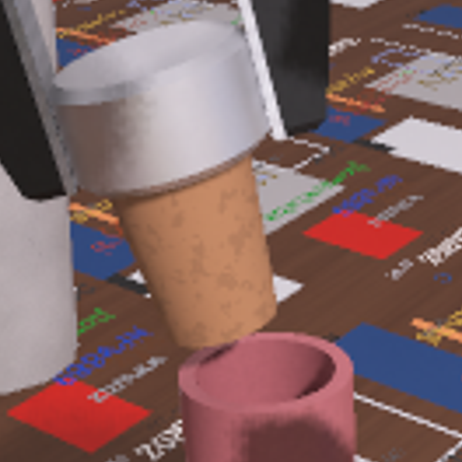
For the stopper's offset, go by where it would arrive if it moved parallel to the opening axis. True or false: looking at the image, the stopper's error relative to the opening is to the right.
False

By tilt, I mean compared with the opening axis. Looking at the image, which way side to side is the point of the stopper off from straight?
Right
